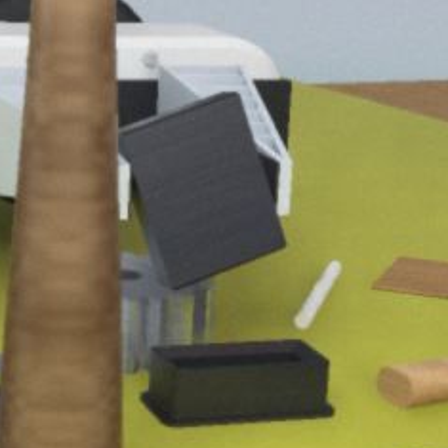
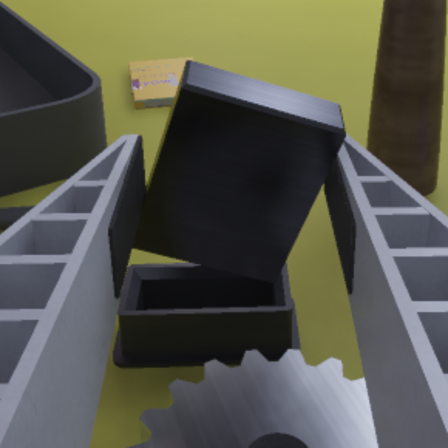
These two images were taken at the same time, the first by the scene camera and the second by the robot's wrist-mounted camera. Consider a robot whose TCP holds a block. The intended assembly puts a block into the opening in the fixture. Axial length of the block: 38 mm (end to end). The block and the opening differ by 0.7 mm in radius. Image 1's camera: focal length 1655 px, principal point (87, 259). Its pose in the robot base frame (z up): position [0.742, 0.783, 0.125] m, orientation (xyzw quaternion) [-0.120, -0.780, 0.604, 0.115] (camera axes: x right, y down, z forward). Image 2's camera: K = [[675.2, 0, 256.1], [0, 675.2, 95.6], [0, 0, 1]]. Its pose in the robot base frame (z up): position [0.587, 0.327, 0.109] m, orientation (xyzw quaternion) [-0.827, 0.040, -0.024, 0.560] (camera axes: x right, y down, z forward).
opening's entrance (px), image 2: (206, 286)
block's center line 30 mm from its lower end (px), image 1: (184, 145)
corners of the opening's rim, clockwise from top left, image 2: (141, 272), (273, 269), (276, 300), (134, 304)

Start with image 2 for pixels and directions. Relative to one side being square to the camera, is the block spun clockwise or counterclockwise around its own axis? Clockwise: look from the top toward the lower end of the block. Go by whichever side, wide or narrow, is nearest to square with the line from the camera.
counterclockwise
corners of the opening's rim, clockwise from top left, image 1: (167, 350), (292, 343), (311, 358), (184, 365)
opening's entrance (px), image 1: (239, 354)
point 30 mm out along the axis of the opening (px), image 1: (247, 226)

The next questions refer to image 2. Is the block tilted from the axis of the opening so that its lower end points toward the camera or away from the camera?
away

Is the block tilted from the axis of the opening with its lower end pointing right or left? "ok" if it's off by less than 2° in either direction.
left

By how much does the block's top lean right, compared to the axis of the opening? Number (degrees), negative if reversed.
18
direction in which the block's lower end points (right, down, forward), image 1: [0.31, 0.93, 0.17]
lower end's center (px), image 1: (224, 267)
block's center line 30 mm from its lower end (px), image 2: (251, 132)
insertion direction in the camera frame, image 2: [0.01, 0.93, 0.37]
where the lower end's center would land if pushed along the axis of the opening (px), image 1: (219, 339)
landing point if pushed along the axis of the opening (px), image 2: (207, 321)

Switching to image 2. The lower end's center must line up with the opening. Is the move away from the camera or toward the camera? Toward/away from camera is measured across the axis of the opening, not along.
away

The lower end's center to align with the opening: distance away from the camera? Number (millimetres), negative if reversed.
12
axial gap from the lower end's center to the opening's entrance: 18 mm
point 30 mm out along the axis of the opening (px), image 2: (201, 168)
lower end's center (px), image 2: (204, 250)

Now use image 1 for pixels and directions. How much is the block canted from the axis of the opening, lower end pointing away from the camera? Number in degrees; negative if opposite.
-1
